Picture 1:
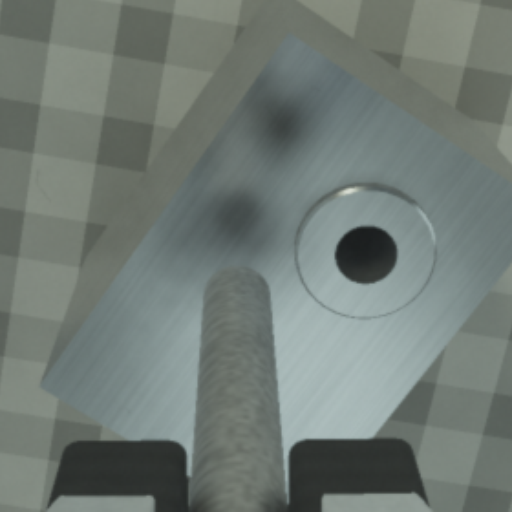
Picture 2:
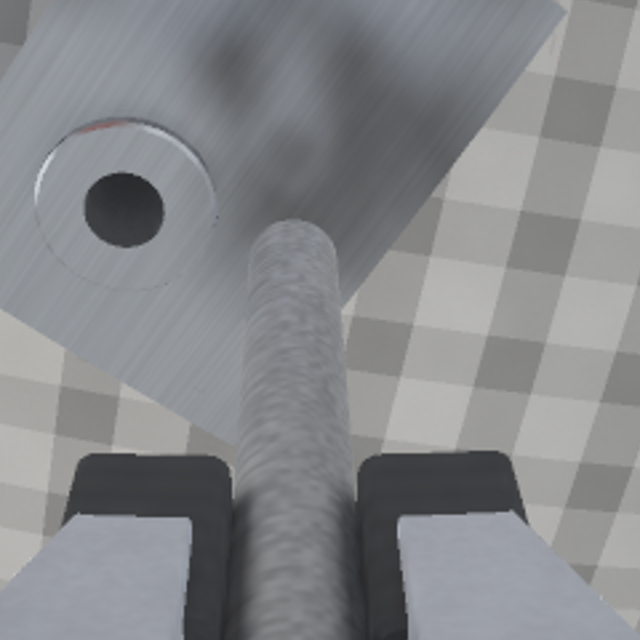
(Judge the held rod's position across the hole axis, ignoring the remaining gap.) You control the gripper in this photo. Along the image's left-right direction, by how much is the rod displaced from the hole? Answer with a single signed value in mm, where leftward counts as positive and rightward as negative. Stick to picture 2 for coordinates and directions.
-16.2 mm

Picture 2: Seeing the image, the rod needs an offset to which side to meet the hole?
The left

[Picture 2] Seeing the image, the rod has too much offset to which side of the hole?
The right

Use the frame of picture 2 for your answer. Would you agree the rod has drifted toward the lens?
Yes
